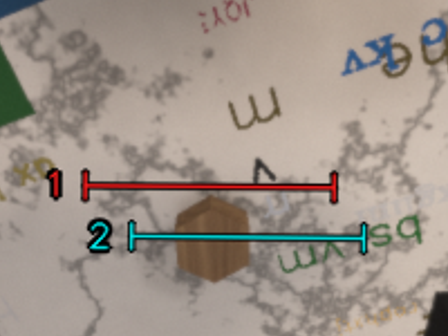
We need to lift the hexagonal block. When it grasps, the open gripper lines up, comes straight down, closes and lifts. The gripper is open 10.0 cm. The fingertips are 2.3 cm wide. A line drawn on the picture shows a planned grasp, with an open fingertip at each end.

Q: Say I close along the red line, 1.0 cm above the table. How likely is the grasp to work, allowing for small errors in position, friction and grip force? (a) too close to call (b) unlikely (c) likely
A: b
